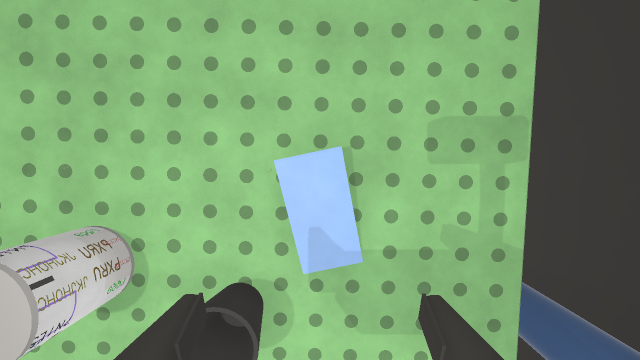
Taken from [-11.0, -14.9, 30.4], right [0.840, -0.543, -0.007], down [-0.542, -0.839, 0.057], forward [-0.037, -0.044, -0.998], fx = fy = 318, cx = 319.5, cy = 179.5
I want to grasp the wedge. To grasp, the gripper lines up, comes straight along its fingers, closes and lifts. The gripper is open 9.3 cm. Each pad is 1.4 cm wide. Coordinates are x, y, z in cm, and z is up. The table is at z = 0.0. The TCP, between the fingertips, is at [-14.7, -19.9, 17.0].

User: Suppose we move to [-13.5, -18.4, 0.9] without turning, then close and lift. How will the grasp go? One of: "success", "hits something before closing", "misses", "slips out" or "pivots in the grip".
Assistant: success

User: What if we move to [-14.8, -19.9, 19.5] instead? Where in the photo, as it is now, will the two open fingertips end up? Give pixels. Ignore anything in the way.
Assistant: [178, 337] and [441, 338]

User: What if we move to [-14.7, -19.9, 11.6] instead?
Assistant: [238, 264] and [392, 265]
